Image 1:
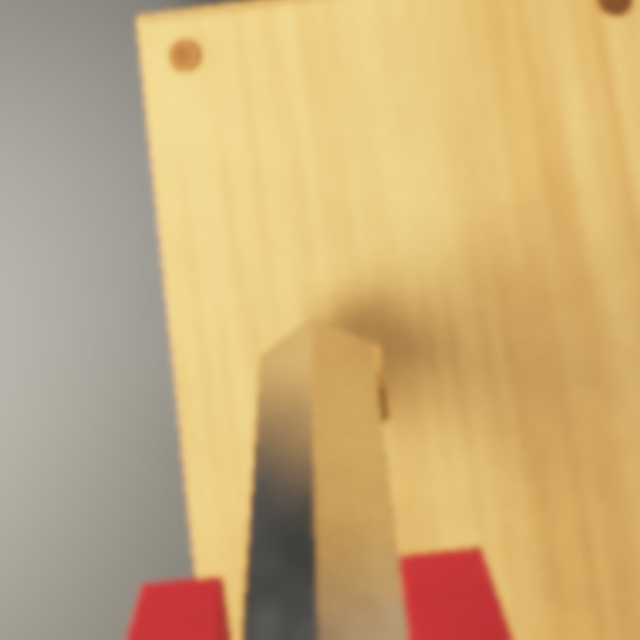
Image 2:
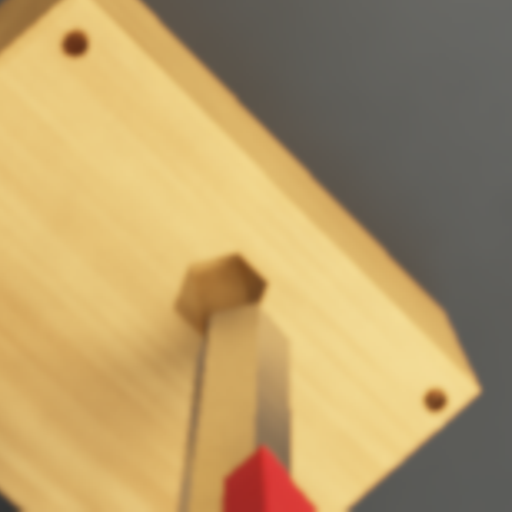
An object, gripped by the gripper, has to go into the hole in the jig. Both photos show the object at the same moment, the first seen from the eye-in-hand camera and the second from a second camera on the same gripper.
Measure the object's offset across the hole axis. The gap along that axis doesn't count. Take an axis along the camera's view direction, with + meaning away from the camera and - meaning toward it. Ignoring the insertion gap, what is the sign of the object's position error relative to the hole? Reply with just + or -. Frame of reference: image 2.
+
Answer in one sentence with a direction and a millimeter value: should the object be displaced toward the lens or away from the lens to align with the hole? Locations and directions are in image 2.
It should be displaced 3 mm toward the lens.
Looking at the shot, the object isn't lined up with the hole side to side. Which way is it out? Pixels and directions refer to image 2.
Right
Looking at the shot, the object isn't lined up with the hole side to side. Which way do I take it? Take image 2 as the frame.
Left
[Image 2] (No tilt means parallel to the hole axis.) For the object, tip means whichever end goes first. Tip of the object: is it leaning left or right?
Right.
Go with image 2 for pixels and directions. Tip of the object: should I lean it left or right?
Left.
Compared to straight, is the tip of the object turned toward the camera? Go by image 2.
No
